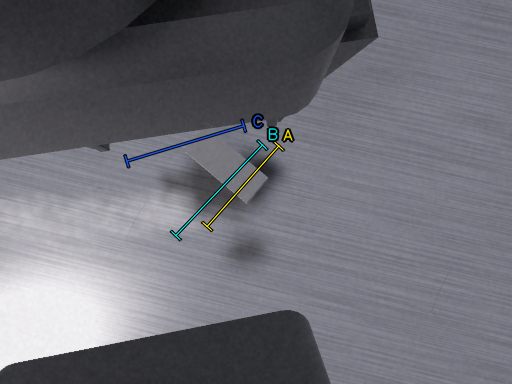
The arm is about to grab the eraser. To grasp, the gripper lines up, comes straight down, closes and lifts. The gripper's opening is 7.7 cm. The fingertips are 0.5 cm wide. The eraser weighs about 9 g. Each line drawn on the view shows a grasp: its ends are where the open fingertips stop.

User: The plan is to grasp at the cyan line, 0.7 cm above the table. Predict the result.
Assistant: It's held firmly, and lifts cleanly.

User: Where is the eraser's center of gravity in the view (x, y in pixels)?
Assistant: (226, 165)
